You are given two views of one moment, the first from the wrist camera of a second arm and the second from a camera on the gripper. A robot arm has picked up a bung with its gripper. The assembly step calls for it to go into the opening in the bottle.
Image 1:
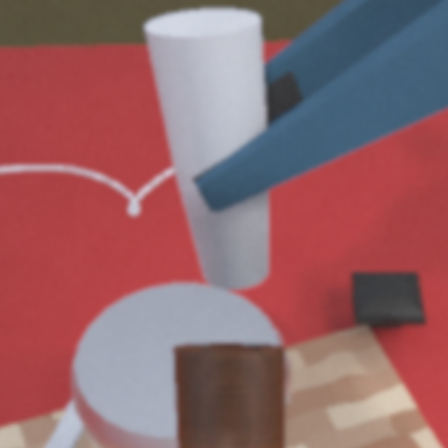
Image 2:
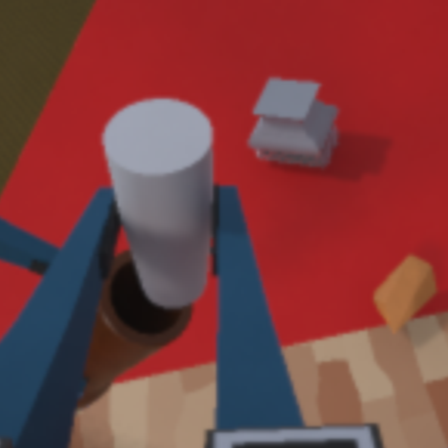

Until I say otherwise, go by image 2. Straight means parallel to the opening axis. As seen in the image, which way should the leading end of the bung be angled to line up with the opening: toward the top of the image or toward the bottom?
top
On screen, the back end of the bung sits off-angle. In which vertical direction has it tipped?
Up
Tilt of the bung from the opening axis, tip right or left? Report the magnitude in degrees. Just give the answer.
29° right
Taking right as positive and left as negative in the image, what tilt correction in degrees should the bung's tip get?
-29°
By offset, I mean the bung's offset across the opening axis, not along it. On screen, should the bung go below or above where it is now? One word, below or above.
above
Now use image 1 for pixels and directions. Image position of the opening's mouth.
(229, 346)
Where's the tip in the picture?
(236, 272)
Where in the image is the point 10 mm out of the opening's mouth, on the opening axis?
(228, 298)
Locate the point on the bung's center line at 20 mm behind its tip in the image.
(223, 175)
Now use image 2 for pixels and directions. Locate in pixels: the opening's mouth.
(147, 295)
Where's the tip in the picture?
(175, 280)
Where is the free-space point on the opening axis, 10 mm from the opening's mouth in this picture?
(165, 281)
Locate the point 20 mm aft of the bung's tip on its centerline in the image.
(168, 222)
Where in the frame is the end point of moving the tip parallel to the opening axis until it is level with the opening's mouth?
(147, 302)
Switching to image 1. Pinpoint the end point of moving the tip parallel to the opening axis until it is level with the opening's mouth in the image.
(237, 346)
